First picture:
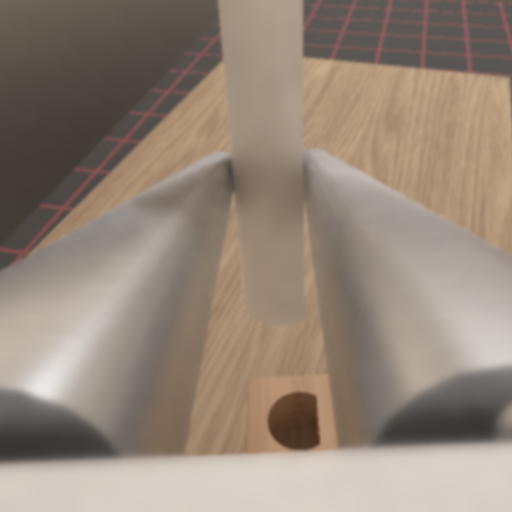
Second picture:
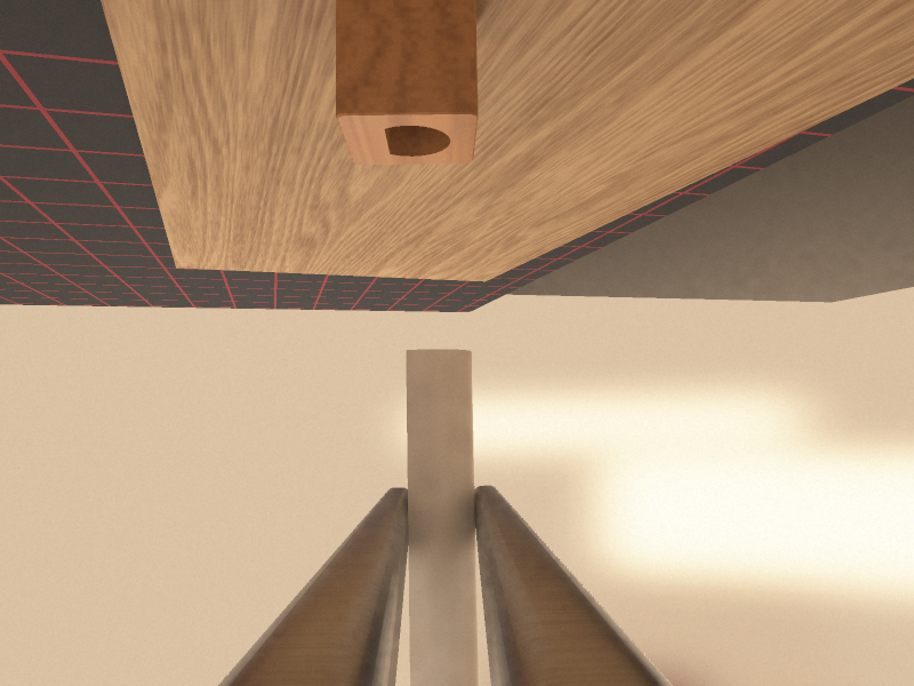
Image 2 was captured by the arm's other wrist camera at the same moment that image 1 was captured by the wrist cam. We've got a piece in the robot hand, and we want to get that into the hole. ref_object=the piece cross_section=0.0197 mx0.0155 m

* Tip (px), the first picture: (281, 296)
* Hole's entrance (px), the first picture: (299, 419)
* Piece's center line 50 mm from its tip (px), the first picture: (275, 125)
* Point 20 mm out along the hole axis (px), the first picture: (299, 377)
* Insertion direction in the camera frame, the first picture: [0.02, 0.85, 0.53]
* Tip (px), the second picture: (431, 352)
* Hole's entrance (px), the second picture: (410, 141)
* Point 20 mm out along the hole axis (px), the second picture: (411, 220)
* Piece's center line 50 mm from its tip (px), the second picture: (434, 563)
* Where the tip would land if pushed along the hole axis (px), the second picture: (427, 141)
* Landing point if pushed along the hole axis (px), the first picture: (285, 421)

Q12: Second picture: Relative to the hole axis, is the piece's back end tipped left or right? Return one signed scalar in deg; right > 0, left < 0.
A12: 0

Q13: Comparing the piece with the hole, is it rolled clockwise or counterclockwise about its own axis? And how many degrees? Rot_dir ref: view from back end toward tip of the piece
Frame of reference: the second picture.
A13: 0 degrees

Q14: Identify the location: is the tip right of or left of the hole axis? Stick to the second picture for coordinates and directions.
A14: Right

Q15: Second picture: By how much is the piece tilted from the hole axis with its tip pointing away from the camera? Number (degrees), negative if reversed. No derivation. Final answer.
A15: 0

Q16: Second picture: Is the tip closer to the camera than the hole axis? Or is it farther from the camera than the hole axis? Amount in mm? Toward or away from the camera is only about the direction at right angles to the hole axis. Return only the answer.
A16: 0 mm

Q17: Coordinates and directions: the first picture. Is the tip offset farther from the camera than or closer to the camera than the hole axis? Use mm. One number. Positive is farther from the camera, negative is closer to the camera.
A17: 0
